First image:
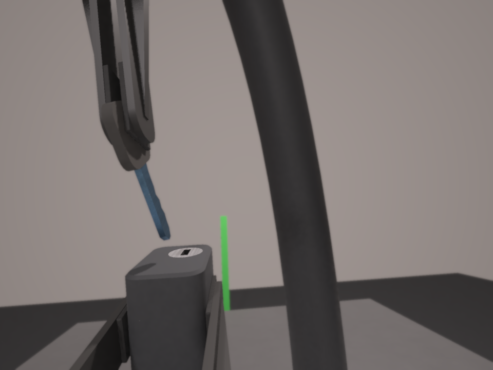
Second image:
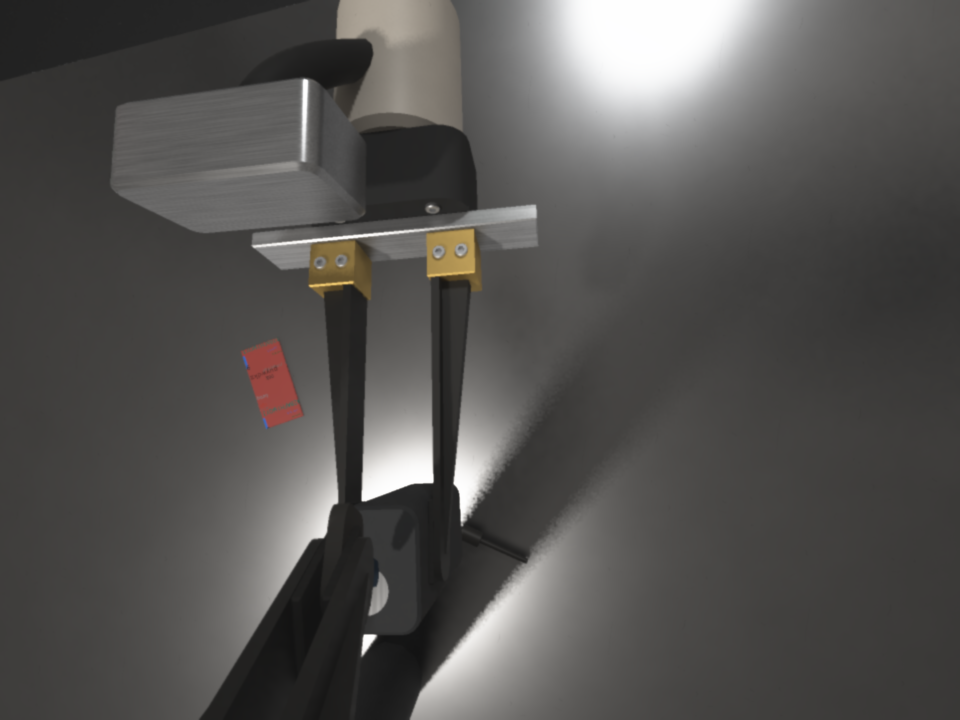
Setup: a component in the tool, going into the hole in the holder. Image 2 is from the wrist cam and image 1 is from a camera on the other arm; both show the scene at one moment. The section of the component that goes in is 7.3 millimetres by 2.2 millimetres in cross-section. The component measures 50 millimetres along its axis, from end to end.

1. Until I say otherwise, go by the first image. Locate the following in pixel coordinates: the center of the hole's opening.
[185, 252]
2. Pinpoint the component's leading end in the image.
[167, 238]
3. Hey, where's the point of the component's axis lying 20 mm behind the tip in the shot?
[149, 189]
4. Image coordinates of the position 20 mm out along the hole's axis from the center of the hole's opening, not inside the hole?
[182, 202]
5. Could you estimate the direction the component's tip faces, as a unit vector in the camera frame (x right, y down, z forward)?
[0.20, 0.91, 0.36]
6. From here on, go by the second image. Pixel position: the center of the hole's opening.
[366, 591]
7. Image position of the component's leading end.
[374, 576]
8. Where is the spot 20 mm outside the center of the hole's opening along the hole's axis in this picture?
[337, 616]
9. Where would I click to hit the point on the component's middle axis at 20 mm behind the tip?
[361, 569]
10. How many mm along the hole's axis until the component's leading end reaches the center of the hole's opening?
7 mm
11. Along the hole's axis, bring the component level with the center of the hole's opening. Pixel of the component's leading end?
[383, 569]
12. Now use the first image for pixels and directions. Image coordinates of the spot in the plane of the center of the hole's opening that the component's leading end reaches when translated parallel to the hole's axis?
[168, 257]
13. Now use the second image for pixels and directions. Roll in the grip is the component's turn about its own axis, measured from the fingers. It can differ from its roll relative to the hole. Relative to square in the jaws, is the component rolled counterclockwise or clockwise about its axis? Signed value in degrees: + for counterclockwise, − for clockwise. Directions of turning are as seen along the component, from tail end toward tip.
0
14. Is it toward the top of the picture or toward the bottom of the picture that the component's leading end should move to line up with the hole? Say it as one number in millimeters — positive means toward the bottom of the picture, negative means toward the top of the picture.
6
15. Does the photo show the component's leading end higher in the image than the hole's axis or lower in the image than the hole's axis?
higher
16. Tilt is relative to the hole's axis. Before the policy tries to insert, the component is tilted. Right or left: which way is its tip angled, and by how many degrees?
Left, 9 degrees
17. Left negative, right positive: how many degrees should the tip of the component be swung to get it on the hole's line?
9°
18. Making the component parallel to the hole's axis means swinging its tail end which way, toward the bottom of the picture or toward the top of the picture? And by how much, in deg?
20 deg down
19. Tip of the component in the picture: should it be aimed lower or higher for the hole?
higher
